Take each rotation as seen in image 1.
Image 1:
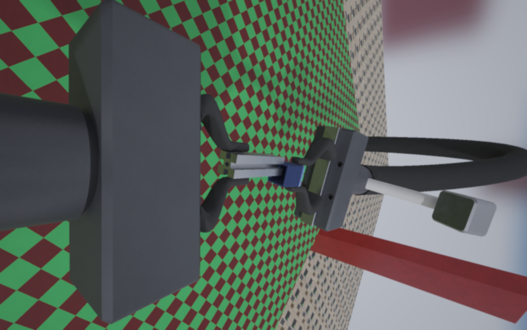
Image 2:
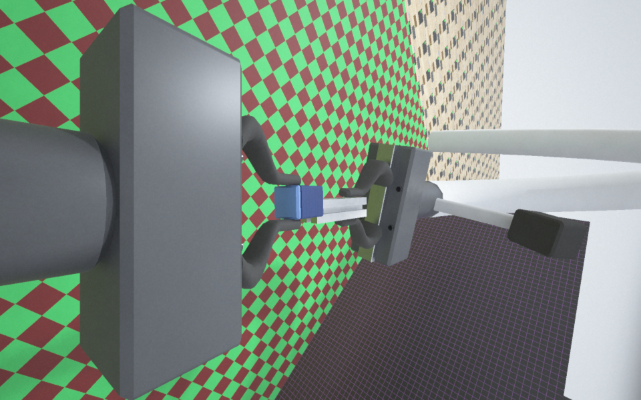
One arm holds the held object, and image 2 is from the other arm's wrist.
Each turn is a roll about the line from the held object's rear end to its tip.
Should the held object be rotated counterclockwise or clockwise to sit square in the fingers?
counterclockwise
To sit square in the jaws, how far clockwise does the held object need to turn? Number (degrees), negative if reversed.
-13
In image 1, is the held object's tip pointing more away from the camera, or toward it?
away
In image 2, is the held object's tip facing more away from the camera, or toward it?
toward
